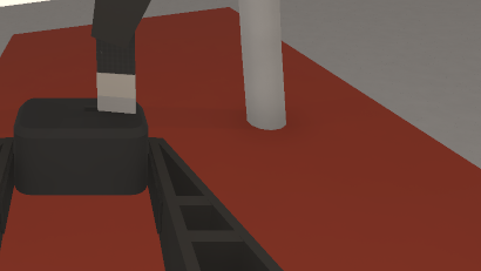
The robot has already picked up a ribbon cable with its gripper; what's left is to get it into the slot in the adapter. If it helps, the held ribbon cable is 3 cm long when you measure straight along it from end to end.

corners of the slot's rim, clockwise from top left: (85, 106), (126, 106), (127, 110), (85, 110)
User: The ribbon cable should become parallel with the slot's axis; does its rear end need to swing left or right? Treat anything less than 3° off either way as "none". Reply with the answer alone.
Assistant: none
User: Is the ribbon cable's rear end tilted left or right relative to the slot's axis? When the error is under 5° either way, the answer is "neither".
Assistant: neither
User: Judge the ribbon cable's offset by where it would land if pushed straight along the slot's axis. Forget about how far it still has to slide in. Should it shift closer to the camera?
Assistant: No
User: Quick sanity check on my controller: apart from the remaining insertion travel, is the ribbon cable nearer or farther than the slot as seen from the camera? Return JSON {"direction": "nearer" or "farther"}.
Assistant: {"direction": "nearer"}
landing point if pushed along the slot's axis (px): (116, 112)
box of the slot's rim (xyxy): [85, 106, 127, 110]
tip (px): (116, 111)
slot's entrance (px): (106, 108)
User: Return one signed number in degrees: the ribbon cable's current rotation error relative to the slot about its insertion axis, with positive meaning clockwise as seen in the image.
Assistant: 14
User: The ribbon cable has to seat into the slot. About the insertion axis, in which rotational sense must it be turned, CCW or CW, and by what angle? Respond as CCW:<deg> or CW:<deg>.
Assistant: CCW:14
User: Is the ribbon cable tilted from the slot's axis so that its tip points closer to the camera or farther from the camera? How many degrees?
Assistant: 1° closer
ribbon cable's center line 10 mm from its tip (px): (115, 73)
